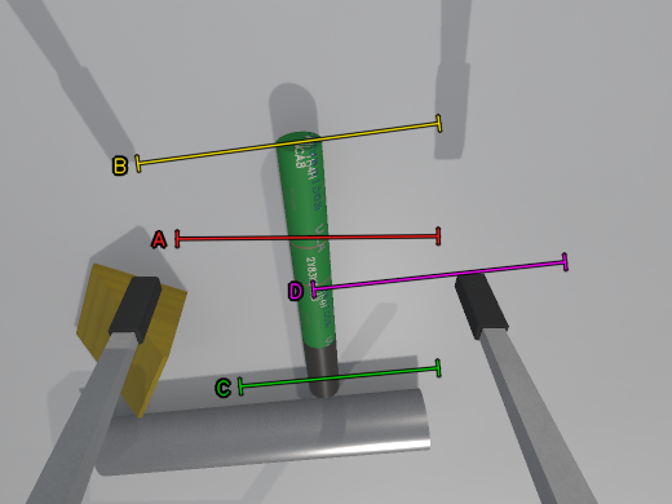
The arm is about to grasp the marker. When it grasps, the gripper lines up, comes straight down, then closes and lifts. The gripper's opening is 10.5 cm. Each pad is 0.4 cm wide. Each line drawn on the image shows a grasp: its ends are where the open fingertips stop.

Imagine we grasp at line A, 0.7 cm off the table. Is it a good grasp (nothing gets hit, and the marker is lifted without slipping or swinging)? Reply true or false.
true
